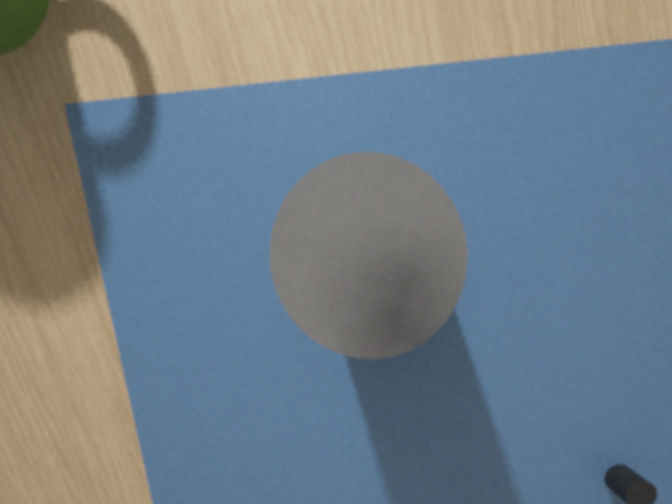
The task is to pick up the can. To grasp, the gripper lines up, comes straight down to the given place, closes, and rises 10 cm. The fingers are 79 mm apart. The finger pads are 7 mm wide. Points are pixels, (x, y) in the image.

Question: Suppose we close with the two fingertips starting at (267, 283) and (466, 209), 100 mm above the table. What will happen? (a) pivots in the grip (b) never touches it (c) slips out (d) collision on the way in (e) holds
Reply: e
